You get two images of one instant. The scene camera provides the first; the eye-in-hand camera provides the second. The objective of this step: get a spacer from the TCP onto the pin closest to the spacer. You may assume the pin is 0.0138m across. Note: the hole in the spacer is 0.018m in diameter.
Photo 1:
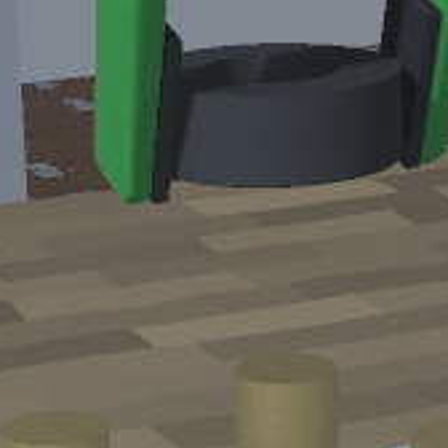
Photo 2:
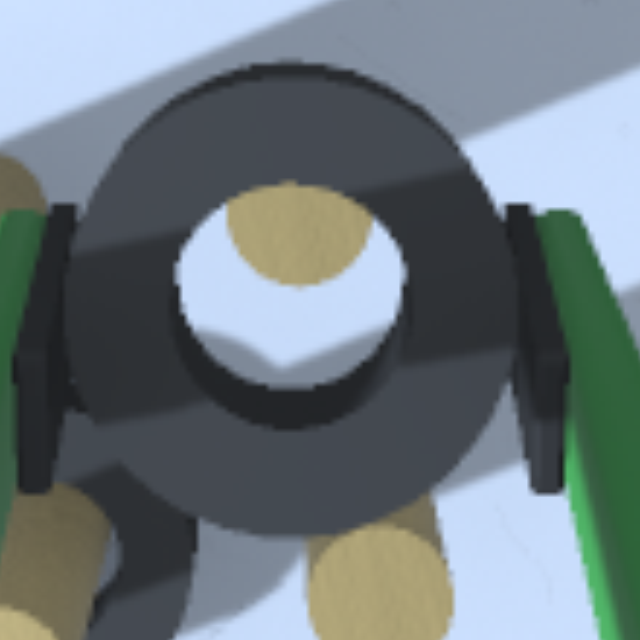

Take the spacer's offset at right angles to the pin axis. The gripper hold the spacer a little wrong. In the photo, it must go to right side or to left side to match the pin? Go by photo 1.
Right side
